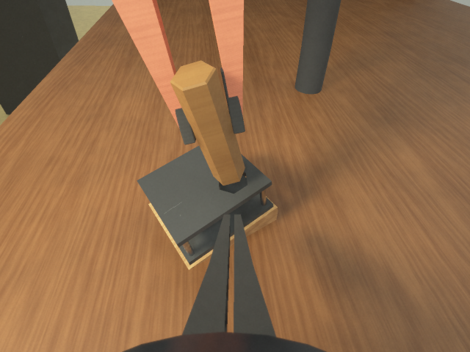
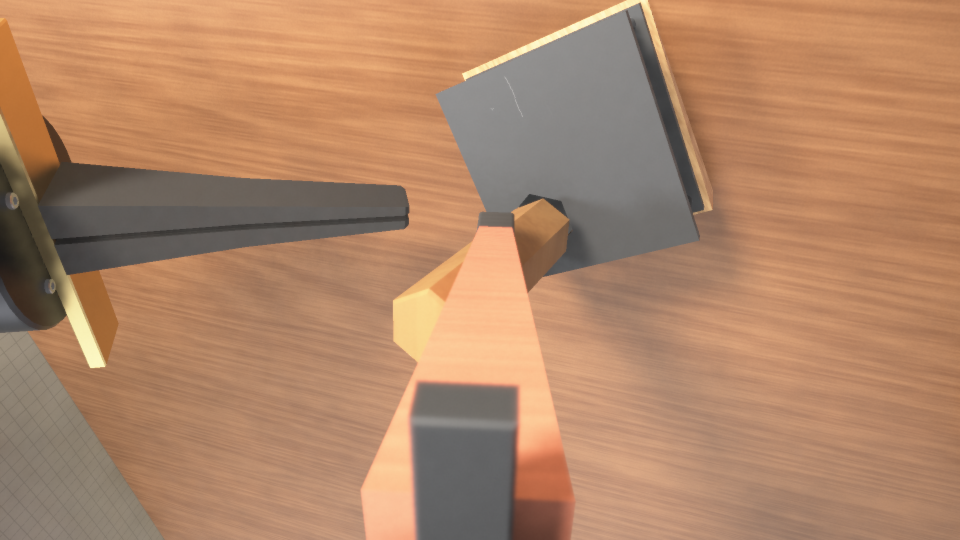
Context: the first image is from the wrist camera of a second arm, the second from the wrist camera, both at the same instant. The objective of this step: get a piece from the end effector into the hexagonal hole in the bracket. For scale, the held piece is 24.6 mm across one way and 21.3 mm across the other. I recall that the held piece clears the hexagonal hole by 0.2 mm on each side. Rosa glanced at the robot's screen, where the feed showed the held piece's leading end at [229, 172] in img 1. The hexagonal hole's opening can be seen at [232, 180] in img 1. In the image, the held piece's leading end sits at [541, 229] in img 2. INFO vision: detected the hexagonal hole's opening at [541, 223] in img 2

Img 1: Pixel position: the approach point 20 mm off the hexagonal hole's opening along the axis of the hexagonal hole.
[228, 163]
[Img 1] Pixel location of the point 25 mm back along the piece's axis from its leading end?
[221, 151]
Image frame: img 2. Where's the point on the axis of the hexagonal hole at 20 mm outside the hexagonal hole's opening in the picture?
[526, 244]
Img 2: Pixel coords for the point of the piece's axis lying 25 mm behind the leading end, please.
[516, 251]
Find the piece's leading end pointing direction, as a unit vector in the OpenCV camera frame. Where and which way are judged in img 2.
[0.42, -0.36, 0.83]
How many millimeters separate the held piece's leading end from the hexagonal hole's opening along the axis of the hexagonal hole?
7.5 mm
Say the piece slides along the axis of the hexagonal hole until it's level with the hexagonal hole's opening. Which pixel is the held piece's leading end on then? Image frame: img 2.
[546, 221]
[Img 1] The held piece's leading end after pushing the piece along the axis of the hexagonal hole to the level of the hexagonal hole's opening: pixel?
[231, 179]
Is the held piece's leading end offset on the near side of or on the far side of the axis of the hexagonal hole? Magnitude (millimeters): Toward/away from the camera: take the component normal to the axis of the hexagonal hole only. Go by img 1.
2.0 mm to the far side
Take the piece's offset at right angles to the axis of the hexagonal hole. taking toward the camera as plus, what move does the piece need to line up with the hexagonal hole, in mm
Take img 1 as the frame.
+2.0 mm
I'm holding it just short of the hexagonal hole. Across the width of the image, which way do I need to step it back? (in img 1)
To the right.
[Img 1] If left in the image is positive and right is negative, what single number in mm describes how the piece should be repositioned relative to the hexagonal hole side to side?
-0.9 mm
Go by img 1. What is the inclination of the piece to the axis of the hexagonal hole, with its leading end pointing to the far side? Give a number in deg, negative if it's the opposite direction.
4
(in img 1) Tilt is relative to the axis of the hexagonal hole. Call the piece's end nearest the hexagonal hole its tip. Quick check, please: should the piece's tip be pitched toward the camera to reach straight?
Yes
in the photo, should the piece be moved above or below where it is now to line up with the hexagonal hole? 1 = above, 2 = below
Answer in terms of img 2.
2
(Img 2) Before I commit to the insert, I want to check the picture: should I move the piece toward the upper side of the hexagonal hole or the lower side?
Move it toward the lower side in the picture.
